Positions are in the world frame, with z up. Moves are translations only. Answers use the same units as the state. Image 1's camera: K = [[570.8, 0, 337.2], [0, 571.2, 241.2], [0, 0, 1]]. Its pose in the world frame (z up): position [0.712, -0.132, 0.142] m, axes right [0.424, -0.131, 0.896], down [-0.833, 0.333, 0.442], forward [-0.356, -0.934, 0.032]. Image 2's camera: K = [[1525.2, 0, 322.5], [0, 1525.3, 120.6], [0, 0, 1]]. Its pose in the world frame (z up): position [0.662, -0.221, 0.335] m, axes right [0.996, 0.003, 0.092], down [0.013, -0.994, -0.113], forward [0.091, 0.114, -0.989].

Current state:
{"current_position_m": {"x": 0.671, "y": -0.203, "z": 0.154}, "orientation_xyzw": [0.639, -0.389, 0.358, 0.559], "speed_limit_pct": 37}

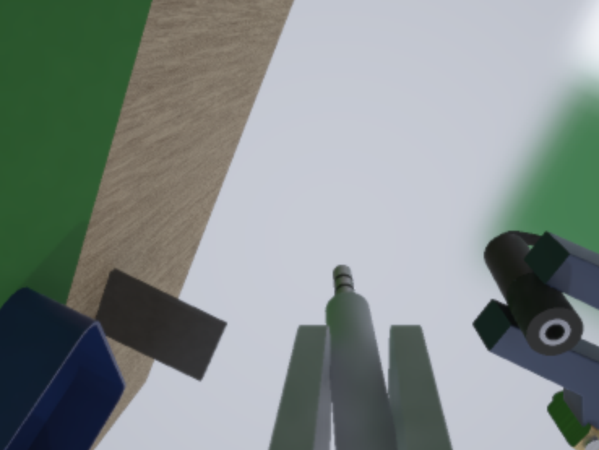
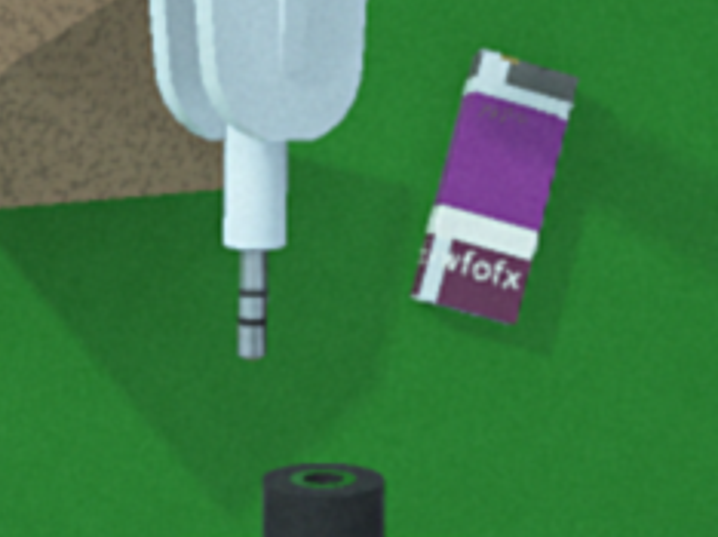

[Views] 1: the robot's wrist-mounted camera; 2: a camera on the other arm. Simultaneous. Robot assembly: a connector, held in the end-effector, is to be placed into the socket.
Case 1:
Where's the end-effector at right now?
{"x": 0.671, "y": -0.203, "z": 0.154}
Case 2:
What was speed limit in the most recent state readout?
37%
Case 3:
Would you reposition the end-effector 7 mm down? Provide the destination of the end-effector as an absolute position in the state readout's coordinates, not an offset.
{"x": 0.671, "y": -0.203, "z": 0.147}
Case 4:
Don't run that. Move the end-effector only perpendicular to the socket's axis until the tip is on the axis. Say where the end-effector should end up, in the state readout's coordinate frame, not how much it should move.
{"x": 0.676, "y": -0.210, "z": 0.199}
